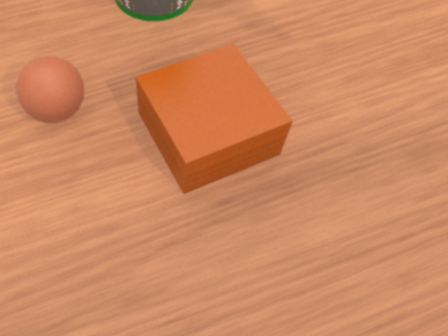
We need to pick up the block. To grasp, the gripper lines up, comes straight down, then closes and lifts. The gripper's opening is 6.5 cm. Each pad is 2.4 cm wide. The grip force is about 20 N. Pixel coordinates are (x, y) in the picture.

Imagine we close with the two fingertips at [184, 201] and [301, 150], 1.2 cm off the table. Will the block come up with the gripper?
Yes
